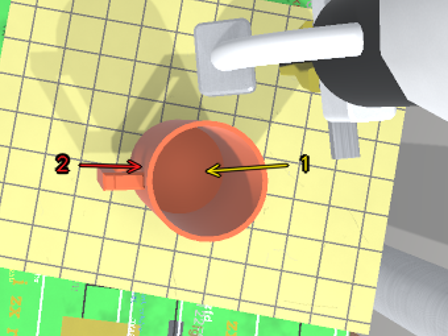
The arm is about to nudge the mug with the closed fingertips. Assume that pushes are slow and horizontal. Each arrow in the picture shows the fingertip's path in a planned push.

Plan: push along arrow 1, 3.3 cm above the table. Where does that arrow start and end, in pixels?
From (286, 165) to (208, 171)

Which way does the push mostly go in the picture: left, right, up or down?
left

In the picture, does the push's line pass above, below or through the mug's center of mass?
Through it

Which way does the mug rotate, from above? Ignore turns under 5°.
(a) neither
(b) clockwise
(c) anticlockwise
a
